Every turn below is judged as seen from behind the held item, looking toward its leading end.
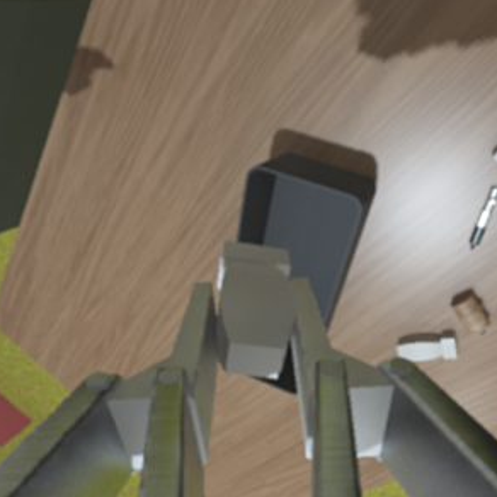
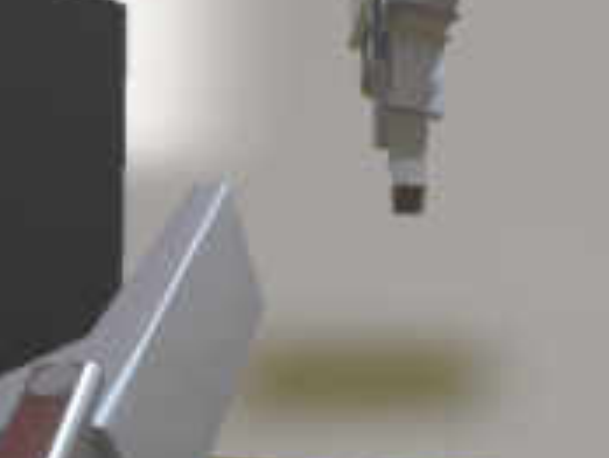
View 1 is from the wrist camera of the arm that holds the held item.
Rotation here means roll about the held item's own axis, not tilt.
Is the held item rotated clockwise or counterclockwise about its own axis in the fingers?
clockwise
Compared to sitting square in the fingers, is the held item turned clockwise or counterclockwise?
clockwise
